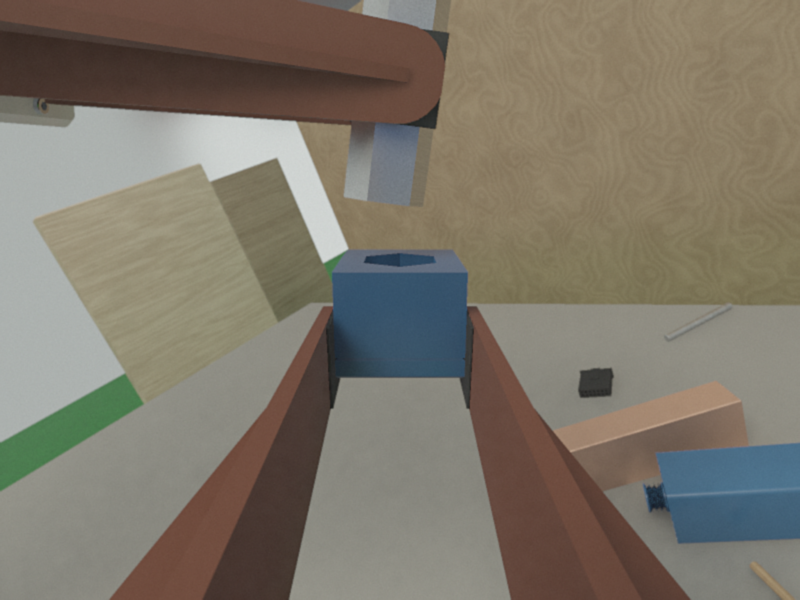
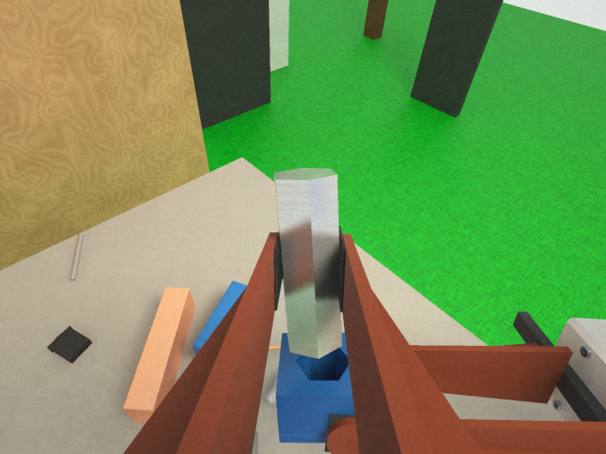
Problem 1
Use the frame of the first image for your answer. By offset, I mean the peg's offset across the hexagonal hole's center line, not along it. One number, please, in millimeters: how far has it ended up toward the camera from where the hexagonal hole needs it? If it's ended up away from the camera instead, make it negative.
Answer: -4 mm

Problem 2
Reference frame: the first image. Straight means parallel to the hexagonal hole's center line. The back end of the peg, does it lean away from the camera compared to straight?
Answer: Yes

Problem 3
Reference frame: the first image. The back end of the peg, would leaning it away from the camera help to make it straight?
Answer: No

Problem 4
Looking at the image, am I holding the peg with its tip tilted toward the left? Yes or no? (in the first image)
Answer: Yes

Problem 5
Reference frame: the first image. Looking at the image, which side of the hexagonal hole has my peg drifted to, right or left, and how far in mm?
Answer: Left, 4 mm
